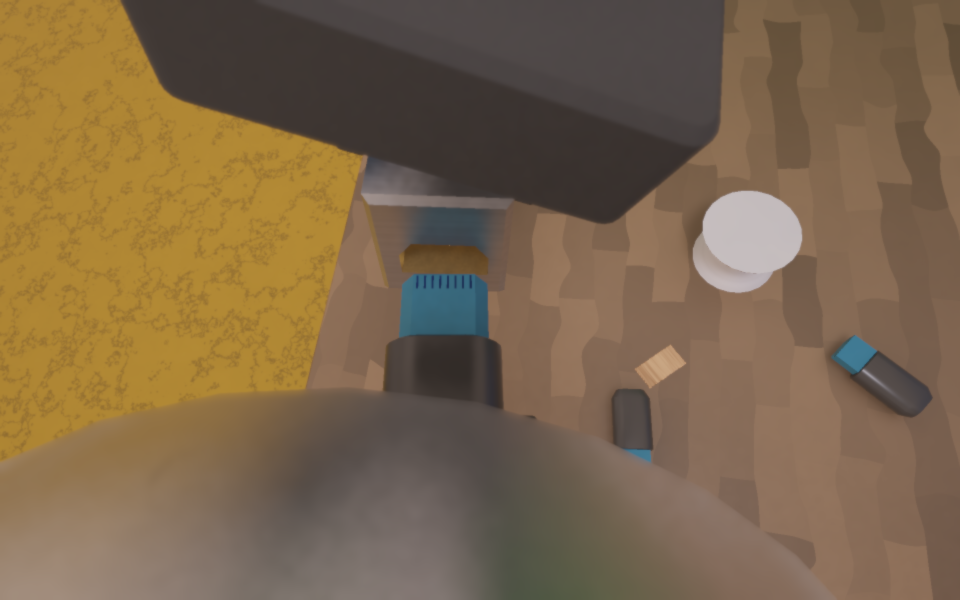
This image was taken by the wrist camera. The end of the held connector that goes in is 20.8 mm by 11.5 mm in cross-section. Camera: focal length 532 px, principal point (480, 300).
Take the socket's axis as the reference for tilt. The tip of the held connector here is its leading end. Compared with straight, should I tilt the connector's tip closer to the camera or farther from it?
Farther from the camera.
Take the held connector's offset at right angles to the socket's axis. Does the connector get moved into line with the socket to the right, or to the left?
left
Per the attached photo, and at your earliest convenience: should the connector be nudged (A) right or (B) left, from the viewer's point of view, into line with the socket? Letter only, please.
B
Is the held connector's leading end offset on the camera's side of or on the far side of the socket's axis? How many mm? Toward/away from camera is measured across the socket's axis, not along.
4.9 mm to the far side
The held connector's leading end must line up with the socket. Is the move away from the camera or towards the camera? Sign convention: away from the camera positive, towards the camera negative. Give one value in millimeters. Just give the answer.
-4.9
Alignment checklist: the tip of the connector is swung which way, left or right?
left
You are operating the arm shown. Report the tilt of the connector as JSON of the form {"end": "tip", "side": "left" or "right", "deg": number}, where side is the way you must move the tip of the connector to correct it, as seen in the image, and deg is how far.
{"end": "tip", "side": "right", "deg": 3}
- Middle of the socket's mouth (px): (444, 259)
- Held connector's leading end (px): (445, 285)
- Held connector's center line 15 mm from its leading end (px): (444, 341)
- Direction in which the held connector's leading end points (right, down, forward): [-0.01, -0.88, 0.47]
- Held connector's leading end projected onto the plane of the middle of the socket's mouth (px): (446, 271)
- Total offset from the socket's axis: 5.0 mm
